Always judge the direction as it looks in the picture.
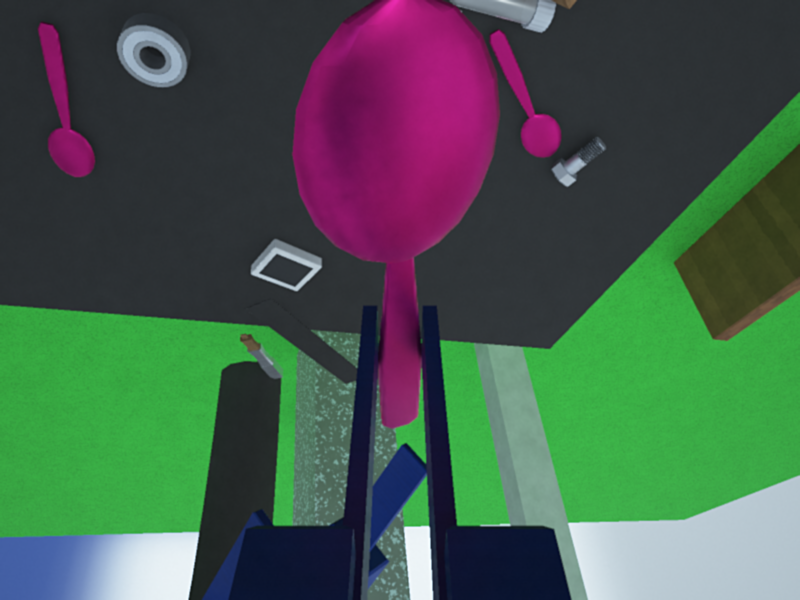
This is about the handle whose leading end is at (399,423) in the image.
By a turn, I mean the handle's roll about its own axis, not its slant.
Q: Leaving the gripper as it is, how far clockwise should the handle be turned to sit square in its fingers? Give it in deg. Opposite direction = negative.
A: 17
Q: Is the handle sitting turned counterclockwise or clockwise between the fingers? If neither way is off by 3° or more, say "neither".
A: counterclockwise
